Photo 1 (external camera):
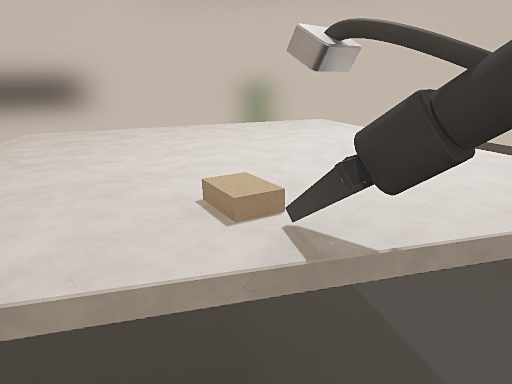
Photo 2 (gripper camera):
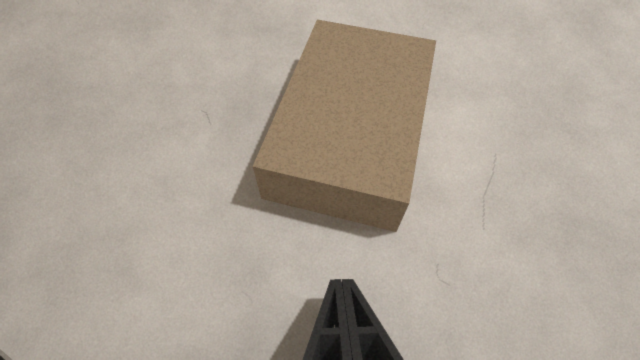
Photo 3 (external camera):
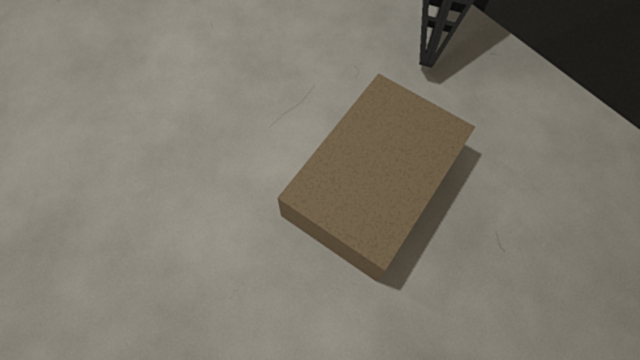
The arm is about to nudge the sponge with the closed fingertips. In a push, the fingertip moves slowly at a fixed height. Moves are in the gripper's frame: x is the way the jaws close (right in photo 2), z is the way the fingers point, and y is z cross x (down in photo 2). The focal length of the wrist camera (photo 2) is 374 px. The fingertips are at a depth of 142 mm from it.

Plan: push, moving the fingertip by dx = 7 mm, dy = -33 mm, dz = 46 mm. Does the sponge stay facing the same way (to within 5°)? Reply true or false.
true
